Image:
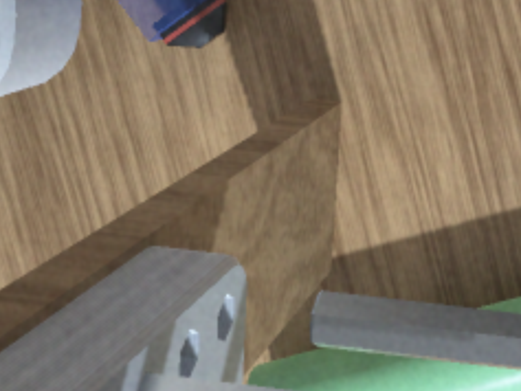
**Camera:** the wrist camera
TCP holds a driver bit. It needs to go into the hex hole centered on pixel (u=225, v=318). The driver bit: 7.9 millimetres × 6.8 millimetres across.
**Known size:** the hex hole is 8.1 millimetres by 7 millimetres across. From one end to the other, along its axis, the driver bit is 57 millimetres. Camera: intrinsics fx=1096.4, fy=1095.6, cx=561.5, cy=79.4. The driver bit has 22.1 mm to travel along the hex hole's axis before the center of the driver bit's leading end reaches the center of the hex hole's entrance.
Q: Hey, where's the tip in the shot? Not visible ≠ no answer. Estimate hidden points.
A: [316, 318]

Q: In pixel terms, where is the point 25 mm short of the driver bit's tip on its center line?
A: [502, 339]

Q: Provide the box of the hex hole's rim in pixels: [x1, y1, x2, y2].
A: [217, 294, 234, 341]

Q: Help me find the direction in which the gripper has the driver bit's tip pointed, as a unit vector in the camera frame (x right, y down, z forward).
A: [-0.99, -0.10, 0.05]

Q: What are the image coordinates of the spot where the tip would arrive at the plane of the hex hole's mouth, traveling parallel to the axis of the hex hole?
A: [155, 298]

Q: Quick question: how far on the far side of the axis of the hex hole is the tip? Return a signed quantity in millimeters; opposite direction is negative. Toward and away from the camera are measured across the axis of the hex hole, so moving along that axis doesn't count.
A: -31

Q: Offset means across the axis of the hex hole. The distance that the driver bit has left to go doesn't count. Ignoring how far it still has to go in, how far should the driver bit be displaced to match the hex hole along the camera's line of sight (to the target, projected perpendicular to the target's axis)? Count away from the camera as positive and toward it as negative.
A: +31 mm
